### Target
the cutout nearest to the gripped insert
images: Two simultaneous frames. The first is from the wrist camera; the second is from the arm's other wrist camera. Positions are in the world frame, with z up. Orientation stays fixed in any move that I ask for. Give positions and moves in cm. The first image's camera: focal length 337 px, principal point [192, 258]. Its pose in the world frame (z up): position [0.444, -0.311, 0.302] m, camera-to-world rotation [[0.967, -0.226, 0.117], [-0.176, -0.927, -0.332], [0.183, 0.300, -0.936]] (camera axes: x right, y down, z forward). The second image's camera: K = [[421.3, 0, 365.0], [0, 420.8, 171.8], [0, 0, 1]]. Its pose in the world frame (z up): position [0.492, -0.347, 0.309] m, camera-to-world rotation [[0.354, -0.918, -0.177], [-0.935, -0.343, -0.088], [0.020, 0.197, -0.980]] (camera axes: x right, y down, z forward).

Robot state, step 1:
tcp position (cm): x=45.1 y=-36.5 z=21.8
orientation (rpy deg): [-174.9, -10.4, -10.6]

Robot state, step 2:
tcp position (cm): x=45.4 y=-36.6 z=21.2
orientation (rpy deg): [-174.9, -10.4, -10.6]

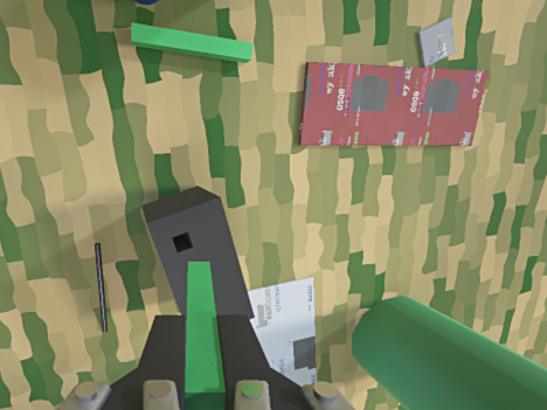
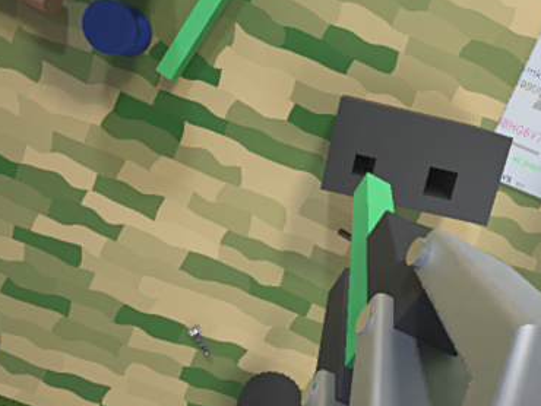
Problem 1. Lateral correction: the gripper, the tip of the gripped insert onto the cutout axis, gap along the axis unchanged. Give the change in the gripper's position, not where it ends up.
x=0.0 y=0.2 z=0.0
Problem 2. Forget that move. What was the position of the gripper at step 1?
x=45.1 y=-36.5 z=21.8
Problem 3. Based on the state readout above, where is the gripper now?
x=45.4 y=-36.6 z=21.2
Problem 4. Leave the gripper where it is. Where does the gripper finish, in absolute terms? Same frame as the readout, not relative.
x=45.4 y=-36.6 z=21.2
